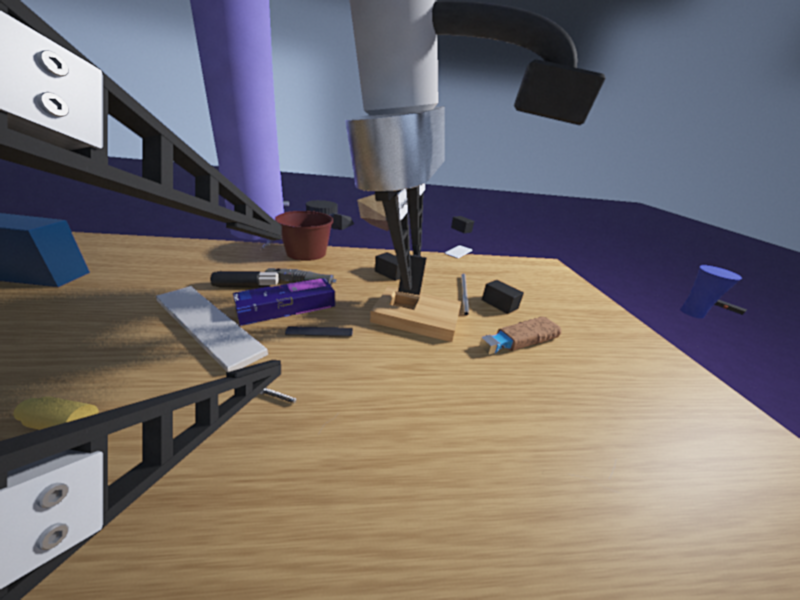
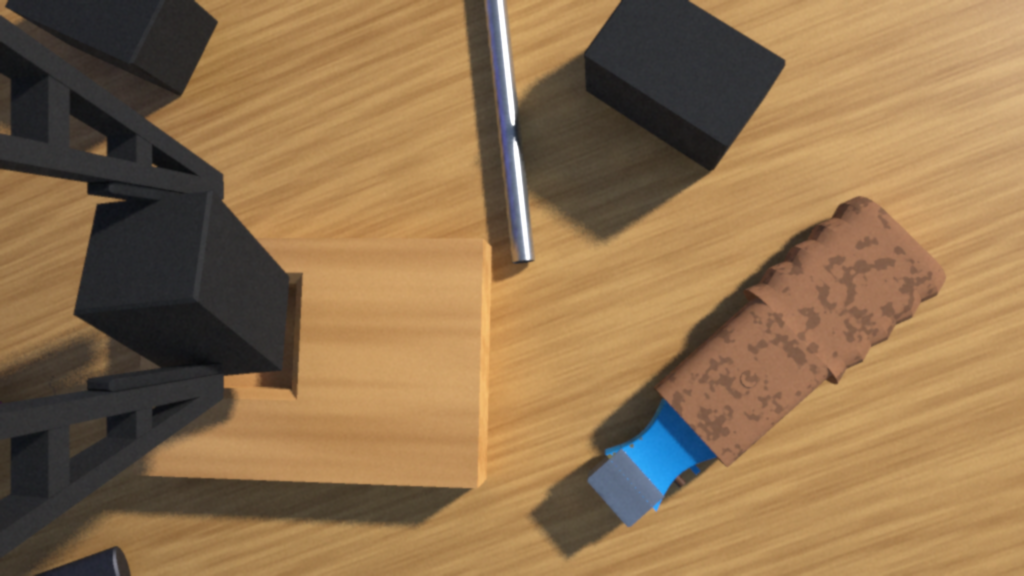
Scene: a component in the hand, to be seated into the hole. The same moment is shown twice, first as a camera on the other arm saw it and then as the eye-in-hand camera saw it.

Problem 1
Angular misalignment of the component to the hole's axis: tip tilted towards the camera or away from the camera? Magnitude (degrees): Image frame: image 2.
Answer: 2° towards

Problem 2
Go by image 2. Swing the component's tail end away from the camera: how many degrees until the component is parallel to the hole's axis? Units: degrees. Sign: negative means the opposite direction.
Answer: -2

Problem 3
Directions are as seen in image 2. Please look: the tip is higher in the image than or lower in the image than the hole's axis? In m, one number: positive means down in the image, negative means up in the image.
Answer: -0.001

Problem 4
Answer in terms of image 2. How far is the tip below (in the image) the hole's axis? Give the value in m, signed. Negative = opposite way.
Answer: -0.001

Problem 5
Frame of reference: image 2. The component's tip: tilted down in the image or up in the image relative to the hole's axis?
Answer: Down

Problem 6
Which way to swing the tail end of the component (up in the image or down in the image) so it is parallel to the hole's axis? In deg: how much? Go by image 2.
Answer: 19° down

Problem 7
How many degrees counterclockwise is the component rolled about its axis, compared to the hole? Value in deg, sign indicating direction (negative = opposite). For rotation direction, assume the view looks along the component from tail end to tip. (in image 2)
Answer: +7

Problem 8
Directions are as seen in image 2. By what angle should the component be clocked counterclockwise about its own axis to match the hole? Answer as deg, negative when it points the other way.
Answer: -7

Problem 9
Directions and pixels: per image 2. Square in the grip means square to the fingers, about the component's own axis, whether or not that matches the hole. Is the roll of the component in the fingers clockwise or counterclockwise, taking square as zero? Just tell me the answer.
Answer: Counterclockwise

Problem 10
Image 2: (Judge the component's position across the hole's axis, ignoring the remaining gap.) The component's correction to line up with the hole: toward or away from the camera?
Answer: Away

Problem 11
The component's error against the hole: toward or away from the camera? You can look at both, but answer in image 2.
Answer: Toward
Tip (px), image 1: (409, 292)
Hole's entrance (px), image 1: (403, 300)
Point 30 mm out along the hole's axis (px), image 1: (407, 269)
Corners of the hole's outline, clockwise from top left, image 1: (395, 292), (418, 297), (412, 308), (388, 303)
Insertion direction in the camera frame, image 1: [-0.10, 0.86, 0.50]
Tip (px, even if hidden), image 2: (238, 328)
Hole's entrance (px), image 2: (239, 335)
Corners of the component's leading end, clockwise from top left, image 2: (198, 289), (287, 280), (280, 369), (186, 377)
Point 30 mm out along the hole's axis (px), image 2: (150, 329)
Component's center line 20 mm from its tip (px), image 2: (184, 283)
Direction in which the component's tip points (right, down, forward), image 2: [0.11, 0.42, 0.90]
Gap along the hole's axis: 0.009 m
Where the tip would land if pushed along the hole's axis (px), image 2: (258, 330)
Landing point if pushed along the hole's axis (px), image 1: (408, 300)

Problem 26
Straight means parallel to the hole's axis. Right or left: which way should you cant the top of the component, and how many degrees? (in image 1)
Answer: Left, 3 degrees

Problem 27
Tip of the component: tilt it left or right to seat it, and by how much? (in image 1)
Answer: Right by 3°
